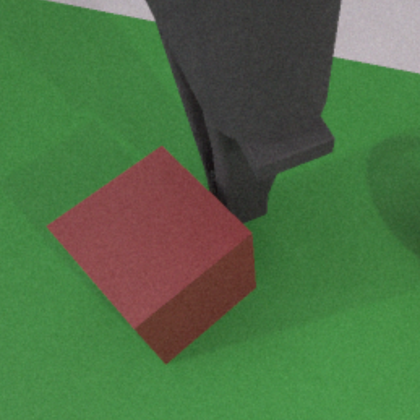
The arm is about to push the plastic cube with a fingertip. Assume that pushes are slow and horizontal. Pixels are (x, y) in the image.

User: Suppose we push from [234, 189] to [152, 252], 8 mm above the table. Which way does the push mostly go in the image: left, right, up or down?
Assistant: left

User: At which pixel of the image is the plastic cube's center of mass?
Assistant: [163, 260]

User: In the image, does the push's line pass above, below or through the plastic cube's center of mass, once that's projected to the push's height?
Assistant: Above it

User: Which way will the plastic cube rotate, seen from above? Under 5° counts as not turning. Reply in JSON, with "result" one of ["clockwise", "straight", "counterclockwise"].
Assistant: {"result": "counterclockwise"}
